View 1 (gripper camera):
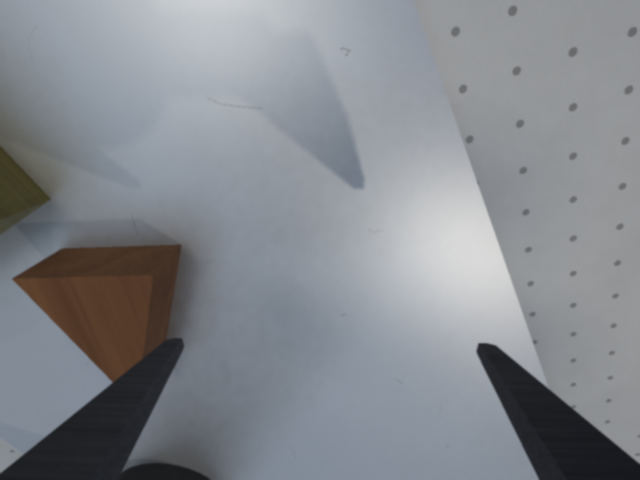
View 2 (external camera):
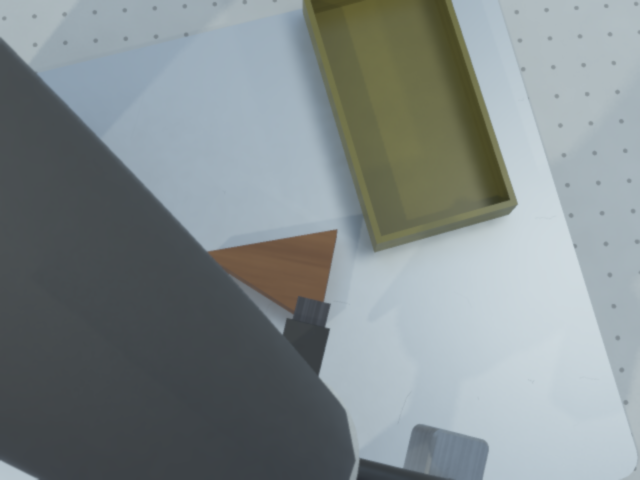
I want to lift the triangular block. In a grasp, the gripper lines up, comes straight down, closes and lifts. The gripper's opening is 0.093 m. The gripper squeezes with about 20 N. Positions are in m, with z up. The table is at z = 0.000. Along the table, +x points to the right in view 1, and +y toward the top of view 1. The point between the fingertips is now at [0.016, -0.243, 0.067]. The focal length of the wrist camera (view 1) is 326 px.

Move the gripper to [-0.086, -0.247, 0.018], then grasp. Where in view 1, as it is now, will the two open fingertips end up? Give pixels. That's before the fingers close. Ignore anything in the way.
[13, 269] and [209, 271]

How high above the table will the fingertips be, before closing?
0.018 m

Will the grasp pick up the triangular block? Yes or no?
Yes
